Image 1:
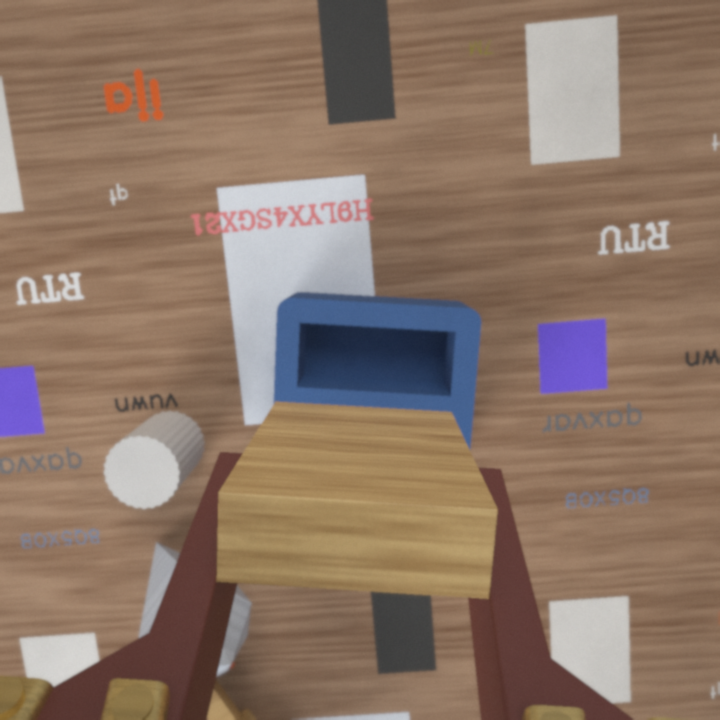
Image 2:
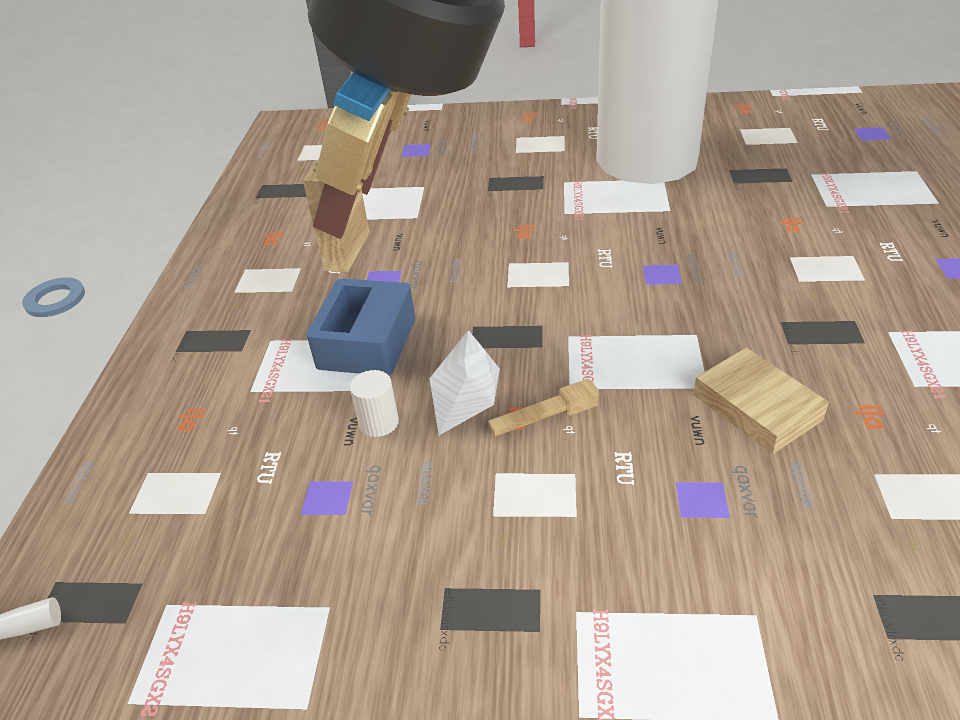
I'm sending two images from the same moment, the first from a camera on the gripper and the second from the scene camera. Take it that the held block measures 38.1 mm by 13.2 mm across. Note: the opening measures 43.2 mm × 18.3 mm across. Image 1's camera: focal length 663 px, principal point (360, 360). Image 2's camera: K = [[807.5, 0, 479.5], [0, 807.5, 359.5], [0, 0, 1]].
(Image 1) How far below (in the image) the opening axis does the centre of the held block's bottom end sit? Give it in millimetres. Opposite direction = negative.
9.6
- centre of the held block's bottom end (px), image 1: (361, 435)
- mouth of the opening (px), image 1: (375, 359)
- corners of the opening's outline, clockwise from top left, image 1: (299, 322), (455, 331), (450, 396), (296, 387)
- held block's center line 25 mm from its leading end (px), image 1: (359, 475)
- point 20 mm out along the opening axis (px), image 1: (376, 373)
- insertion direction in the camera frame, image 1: [0.02, -0.17, 0.99]
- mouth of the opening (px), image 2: (346, 308)
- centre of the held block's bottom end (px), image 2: (347, 251)
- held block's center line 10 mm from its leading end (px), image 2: (344, 236)
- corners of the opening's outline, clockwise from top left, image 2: (343, 285), (372, 287), (349, 333), (319, 330)
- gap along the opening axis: 42.4 mm
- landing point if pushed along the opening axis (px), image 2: (360, 312)
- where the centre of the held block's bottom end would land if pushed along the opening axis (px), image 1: (364, 393)
